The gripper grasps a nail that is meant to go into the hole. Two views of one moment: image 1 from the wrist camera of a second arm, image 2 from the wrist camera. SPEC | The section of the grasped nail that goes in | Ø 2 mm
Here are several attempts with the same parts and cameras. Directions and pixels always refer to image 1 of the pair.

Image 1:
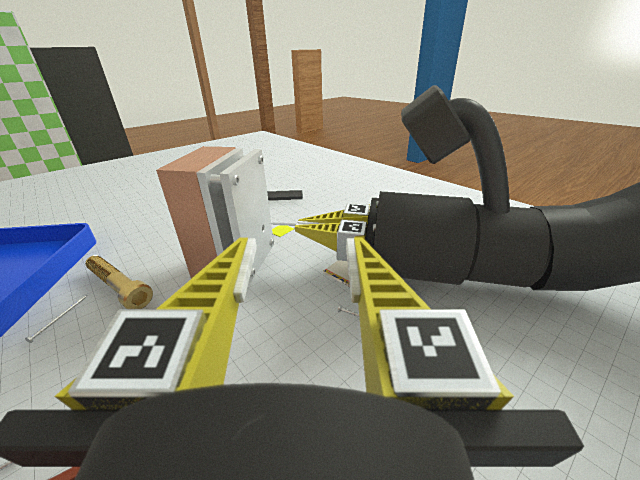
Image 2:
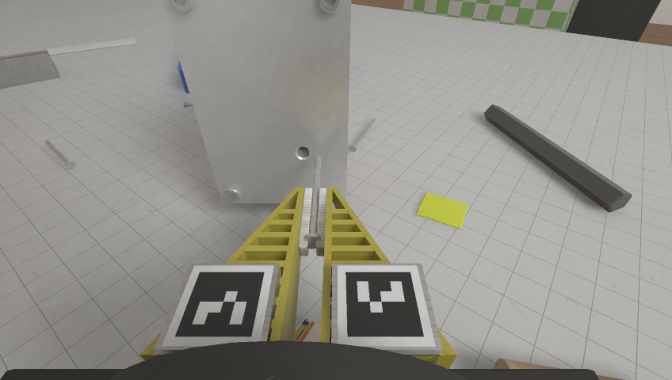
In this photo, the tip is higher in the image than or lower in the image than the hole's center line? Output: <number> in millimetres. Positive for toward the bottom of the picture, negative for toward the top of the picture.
-4.0
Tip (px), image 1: [269, 223]

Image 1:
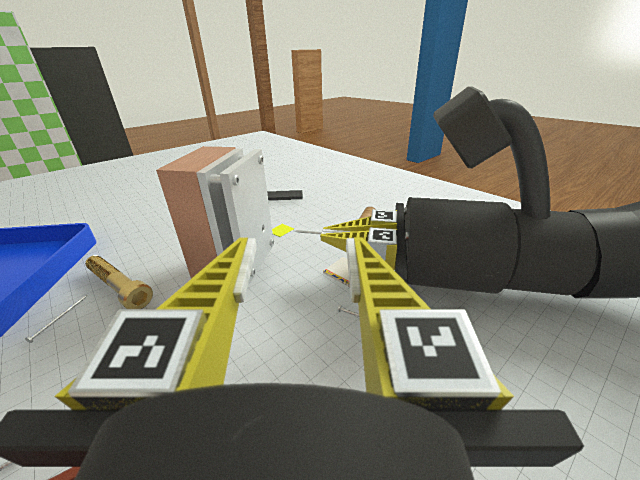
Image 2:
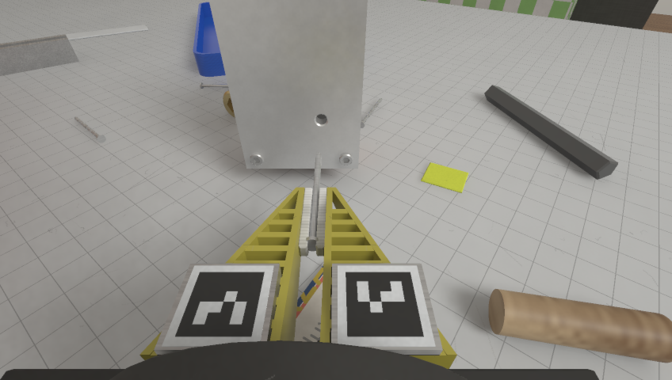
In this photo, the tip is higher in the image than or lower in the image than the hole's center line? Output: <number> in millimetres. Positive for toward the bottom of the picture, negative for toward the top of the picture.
0.0
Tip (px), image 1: [293, 230]

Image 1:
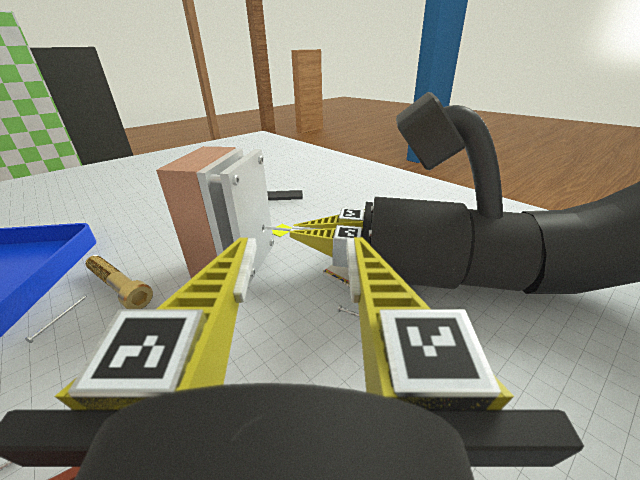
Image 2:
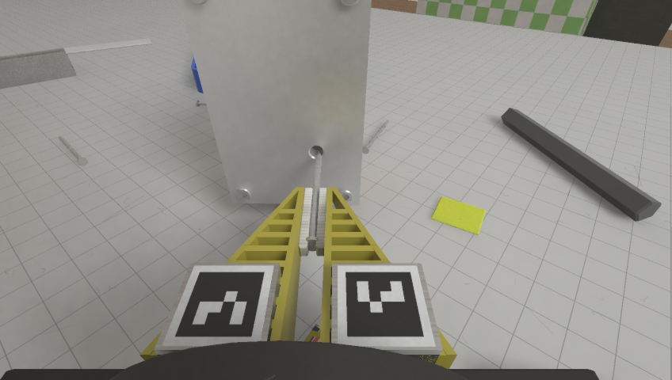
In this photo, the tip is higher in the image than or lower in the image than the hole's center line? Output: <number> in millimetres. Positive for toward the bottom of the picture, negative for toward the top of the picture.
-0.7
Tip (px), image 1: [263, 227]
